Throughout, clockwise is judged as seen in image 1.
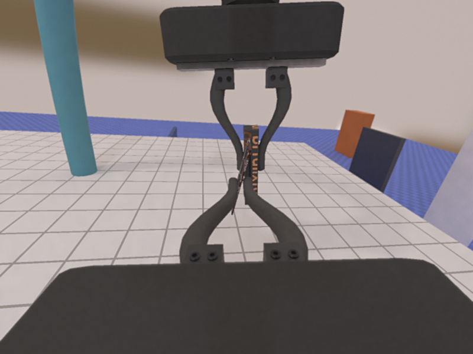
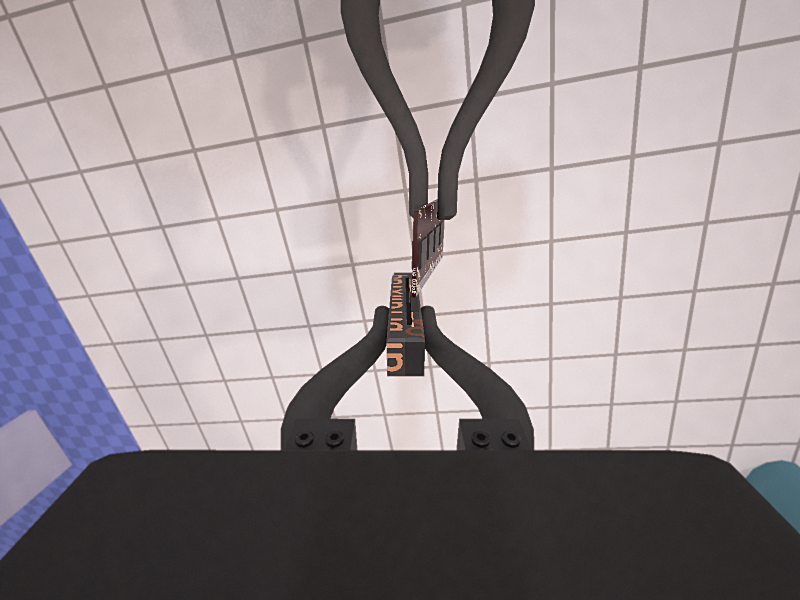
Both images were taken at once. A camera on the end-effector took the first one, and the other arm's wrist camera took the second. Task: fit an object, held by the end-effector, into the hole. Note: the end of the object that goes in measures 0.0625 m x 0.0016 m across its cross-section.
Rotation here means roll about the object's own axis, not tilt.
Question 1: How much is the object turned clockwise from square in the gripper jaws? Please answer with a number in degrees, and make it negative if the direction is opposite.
+15
